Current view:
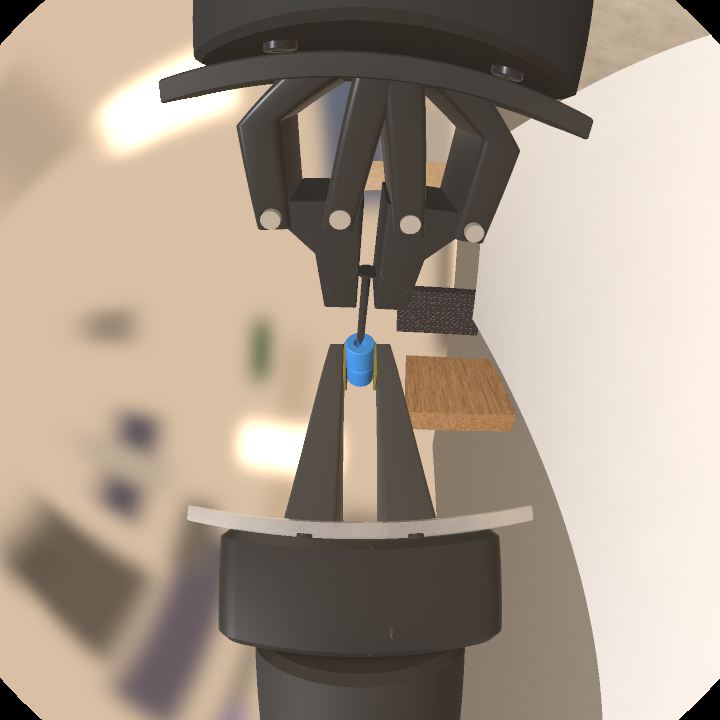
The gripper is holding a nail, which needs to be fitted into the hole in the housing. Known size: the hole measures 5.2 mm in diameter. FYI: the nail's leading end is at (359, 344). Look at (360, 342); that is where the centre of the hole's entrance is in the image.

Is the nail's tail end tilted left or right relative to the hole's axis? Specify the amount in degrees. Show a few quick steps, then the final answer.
Leading end at (359, 344)
30 mm back along its center line: (366, 274)
If it were straight, that would be at (359, 274)
The difference has a component of 6.8 px right
At about 3.53 px/mm, that's 6.8 / 3.53 = 1.9 mm
Its tail end leans asin(1.9 / 30) = 4° that way, so its leading end points left
Answer: 4° right

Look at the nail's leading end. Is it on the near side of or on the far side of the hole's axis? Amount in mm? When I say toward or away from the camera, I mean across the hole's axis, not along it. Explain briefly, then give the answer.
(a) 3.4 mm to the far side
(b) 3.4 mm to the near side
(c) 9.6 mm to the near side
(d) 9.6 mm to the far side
Leading end at (359, 344), hole at (360, 342)
Gap along the axis ≈ 9.6 mm
Pushed straight in, it lands at (359, 361)
Its miss has a component of 18.8 px to the near side
Scale that way ≈ 1.96 px/mm
Offset = 18.8 / 1.96 = 9.6 mm
Answer: c
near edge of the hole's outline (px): (360, 347)
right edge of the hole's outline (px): (366, 342)
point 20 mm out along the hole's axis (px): (360, 304)
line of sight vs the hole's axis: 42°
